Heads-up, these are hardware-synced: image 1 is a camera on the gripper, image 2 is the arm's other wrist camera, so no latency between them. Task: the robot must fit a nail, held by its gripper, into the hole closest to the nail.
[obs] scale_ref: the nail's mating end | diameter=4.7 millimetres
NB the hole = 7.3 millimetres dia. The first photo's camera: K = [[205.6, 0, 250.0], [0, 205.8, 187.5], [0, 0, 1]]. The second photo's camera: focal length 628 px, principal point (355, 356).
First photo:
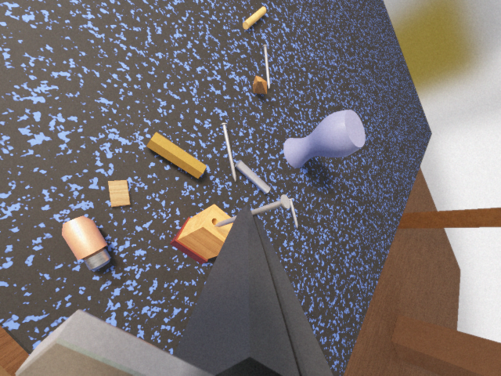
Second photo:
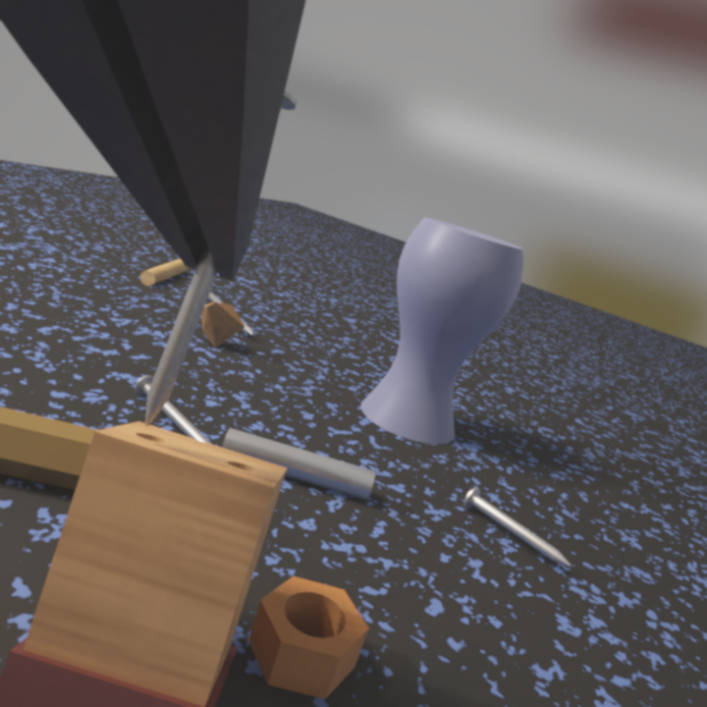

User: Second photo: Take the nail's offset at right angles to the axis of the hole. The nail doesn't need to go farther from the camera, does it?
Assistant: Yes, it does.
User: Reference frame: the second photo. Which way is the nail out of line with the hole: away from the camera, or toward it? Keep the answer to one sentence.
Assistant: It is out of line toward the camera.
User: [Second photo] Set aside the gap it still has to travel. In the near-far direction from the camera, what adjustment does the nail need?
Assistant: Move it farther from the camera.
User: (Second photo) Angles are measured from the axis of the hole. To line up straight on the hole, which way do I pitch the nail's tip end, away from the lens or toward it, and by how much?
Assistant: Toward the lens, 3°
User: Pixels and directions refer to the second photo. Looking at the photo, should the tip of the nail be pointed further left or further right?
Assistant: It should be pointed further right.
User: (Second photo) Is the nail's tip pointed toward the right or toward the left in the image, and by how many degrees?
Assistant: Toward the left, 3°
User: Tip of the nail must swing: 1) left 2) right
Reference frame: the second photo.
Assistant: 2
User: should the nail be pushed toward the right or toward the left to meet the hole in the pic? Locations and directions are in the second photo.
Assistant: toward the right
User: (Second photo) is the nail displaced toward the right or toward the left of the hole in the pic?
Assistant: toward the left
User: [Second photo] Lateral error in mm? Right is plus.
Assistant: -1.8 mm
